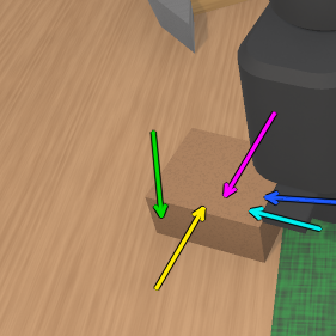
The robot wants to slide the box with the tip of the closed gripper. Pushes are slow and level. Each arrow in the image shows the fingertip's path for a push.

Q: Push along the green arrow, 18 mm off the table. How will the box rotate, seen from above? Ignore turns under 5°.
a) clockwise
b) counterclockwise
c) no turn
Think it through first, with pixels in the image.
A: The push goes from (153, 132) to (161, 215).
In the image, it goes mostly down.
The center of mass is at (226, 192).
The push's line passes left of the center of mass.
Pushing down, left of the center of mass, turns it counterclockwise.
Answer: b
